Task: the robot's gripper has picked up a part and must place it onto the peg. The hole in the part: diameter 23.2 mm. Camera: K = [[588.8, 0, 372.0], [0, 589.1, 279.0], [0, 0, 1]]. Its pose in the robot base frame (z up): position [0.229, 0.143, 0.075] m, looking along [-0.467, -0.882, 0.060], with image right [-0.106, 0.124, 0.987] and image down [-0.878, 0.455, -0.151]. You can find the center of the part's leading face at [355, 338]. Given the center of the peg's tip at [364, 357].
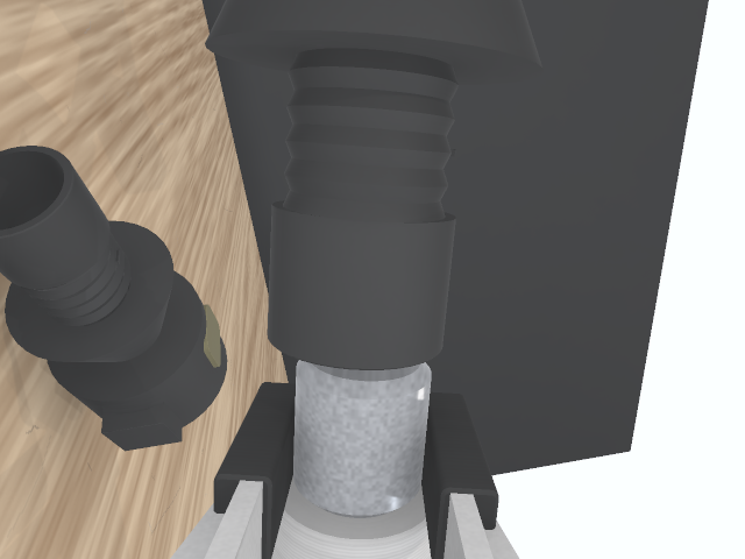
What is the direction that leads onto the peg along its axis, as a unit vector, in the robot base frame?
[-0.96, 0.20, -0.19]

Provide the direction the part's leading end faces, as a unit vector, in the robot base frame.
[-0.95, 0.24, -0.21]

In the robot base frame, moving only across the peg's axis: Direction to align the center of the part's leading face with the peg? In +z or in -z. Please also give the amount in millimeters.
+z, 2.2 mm

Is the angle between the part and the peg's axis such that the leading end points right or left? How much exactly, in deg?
left, 0.7 degrees

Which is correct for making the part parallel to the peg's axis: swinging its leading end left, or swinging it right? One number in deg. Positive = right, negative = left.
0.7

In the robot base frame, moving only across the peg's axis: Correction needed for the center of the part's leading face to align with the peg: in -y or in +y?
-y

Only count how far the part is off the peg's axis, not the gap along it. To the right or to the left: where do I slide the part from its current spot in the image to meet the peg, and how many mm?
To the right, 1.7 mm

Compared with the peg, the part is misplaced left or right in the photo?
Left

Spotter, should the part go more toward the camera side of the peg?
No

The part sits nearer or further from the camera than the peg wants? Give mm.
Nearer, 5.6 mm.

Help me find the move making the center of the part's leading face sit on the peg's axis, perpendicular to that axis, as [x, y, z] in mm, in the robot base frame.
[-1.5, -5.2, 2.2]

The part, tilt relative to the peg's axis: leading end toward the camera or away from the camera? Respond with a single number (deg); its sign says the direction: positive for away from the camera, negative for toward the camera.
-2.6

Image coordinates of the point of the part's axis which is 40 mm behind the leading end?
[374, 69]

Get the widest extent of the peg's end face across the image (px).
112 px

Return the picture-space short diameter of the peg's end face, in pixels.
44 px

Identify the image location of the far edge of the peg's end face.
[365, 337]

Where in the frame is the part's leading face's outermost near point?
[352, 370]

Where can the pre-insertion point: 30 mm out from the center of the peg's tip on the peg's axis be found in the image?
[376, 177]

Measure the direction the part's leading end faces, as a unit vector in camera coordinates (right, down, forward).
[-0.07, 0.97, 0.22]

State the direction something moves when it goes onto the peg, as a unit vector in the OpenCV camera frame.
[-0.06, 0.96, 0.26]

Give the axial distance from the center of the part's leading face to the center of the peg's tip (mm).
5.4 mm

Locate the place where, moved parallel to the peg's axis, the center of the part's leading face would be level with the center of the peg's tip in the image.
[353, 370]

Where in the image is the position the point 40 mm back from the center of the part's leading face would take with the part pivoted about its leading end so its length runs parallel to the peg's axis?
[370, 68]
